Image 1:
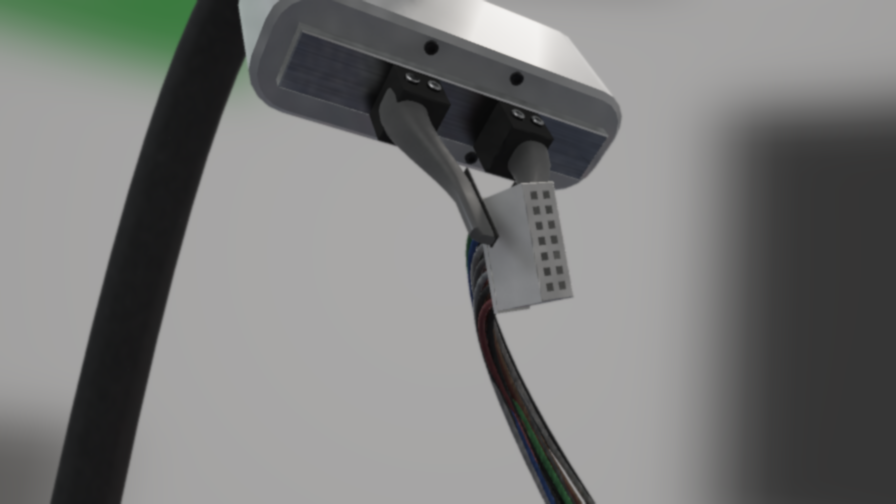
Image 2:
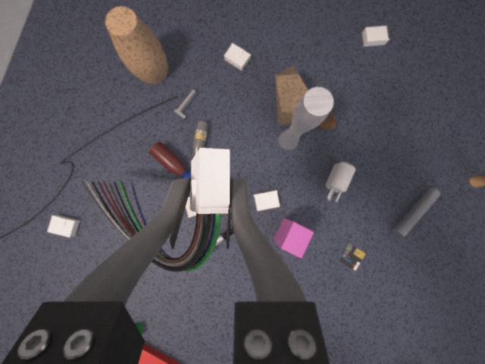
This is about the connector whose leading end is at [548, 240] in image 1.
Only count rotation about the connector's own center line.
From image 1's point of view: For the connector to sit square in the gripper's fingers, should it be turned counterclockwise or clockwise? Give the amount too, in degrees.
17° clockwise
